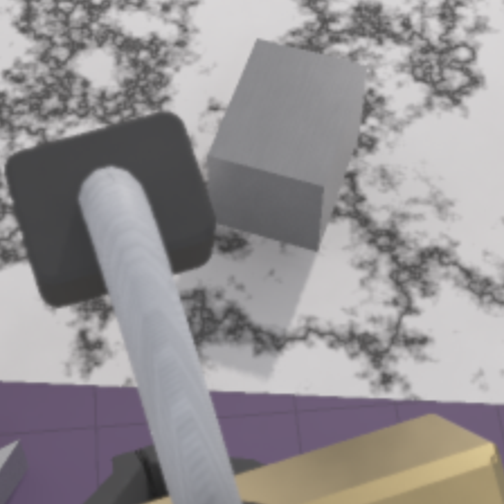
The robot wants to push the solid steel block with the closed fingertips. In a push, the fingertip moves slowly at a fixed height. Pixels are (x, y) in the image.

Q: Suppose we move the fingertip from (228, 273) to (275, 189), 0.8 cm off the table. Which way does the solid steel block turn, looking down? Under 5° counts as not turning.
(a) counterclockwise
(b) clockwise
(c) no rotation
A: c
